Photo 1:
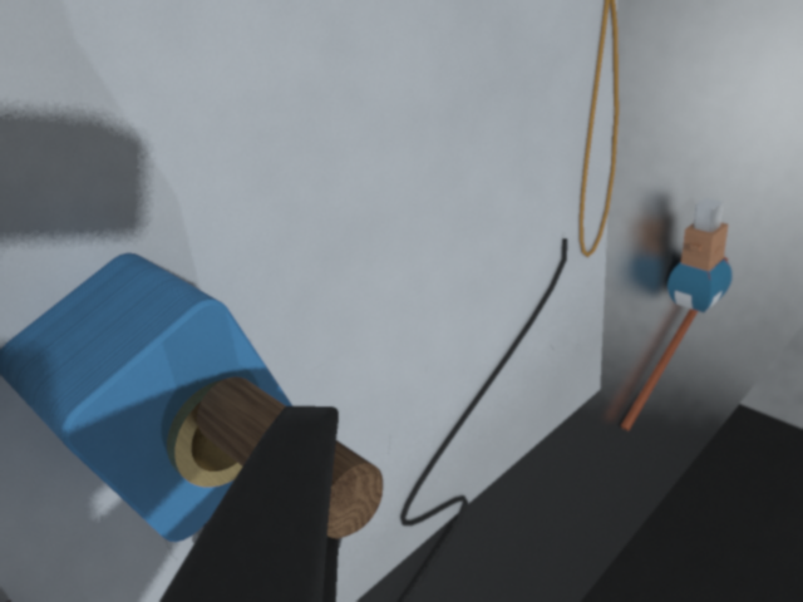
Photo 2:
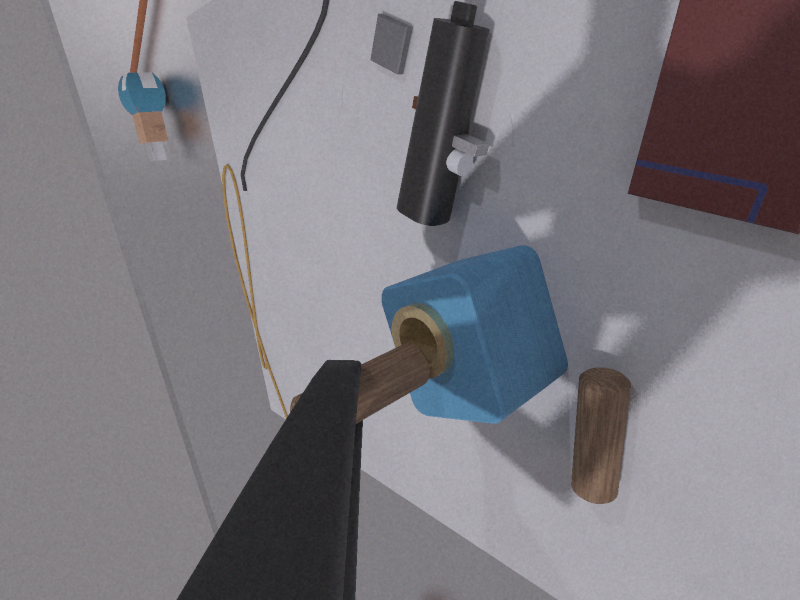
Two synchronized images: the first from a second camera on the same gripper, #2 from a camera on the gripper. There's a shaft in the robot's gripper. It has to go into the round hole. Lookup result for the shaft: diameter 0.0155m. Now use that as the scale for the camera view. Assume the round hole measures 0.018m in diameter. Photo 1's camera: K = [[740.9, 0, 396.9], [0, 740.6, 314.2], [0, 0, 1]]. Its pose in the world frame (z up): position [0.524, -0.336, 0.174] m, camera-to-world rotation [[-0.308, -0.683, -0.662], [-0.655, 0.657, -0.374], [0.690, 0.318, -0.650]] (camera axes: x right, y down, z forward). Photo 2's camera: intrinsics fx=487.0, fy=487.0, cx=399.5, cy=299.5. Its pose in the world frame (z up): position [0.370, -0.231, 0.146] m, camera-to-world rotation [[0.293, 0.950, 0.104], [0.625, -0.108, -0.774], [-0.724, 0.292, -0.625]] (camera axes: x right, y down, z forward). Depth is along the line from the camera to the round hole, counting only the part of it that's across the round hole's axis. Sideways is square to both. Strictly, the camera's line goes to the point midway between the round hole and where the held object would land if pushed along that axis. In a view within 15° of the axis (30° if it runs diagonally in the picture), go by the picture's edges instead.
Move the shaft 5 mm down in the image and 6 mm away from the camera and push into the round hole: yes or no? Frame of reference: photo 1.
Yes. It's already straight, so go ahead.
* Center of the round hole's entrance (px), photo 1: [226, 436]
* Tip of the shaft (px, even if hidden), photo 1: [224, 406]
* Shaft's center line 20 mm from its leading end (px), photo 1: [275, 444]
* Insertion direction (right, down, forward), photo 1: [-0.69, -0.32, 0.65]
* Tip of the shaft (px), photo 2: [416, 362]
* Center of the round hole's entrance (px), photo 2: [417, 342]
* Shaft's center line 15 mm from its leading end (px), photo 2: [383, 380]
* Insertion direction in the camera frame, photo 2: [0.72, -0.29, 0.63]
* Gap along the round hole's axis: 0 mm
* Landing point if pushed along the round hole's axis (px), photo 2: [416, 362]
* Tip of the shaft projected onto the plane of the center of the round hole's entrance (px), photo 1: [224, 406]
